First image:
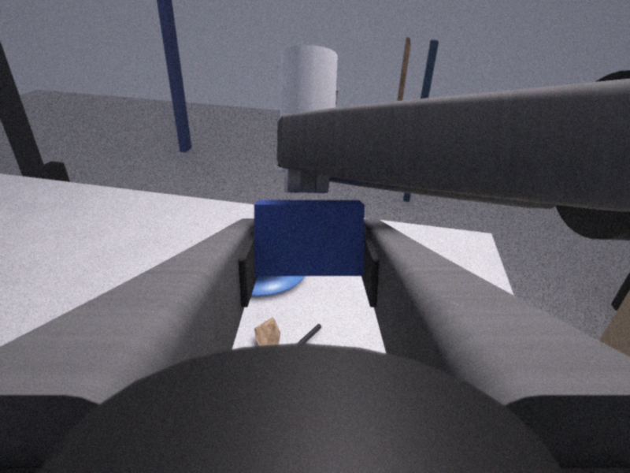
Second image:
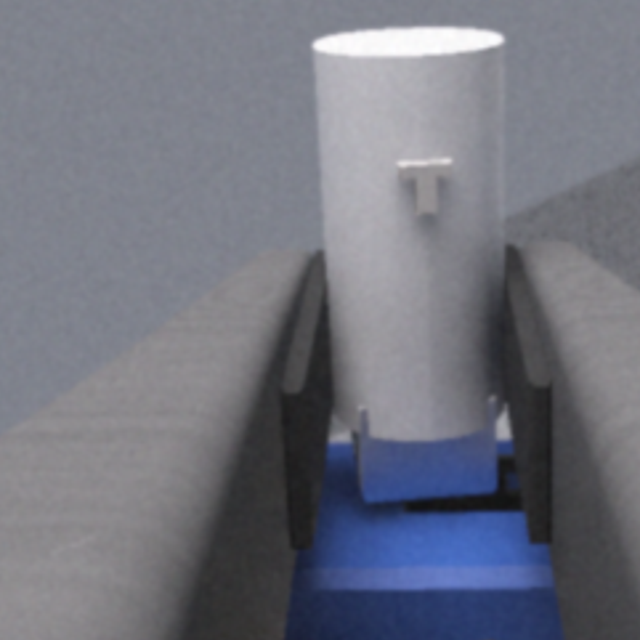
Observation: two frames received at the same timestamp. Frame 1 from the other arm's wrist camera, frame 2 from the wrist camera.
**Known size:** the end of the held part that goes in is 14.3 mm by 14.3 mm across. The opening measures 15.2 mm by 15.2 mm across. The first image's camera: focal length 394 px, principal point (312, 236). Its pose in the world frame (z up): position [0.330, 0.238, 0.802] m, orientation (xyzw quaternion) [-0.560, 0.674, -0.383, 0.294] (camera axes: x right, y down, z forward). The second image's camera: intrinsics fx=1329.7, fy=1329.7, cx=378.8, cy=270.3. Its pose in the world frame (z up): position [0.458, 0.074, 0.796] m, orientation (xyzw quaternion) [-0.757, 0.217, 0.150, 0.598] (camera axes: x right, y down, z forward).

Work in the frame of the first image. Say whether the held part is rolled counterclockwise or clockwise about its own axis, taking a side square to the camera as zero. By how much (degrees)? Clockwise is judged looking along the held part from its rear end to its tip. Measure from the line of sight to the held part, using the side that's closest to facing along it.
Counterclockwise, 7°
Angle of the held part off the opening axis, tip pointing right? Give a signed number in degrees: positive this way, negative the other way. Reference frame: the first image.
-2
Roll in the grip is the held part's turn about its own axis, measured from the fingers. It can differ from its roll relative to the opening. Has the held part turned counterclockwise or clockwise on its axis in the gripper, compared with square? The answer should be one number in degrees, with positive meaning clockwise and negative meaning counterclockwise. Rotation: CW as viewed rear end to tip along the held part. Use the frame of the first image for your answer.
-8
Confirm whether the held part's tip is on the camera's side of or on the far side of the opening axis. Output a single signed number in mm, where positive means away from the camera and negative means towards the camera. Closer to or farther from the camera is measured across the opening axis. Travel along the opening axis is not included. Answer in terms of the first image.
-6.1
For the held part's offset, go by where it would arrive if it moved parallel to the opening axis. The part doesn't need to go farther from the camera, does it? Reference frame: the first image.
Yes, it does.
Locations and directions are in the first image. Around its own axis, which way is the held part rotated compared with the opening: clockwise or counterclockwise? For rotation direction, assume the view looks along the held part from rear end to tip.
Counterclockwise
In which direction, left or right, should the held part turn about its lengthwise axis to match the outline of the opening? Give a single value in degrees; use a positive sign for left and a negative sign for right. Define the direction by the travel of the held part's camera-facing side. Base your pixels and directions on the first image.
+9
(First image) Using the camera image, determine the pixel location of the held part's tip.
(305, 192)
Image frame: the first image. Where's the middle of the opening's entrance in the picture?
(299, 199)
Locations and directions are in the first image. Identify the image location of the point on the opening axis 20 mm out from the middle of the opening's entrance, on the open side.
(299, 145)
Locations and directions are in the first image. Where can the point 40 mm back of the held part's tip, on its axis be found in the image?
(308, 77)
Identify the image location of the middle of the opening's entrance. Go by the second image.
(475, 482)
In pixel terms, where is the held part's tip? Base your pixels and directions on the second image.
(421, 470)
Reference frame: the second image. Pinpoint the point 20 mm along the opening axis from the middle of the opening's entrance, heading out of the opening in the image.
(472, 313)
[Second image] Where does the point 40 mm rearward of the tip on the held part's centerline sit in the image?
(410, 114)
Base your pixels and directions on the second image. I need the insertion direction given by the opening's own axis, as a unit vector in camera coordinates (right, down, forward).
[0.04, 0.96, 0.26]
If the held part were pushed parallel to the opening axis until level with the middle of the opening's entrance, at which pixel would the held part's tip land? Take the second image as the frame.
(421, 491)
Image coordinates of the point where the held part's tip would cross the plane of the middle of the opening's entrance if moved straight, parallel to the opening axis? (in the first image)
(305, 199)
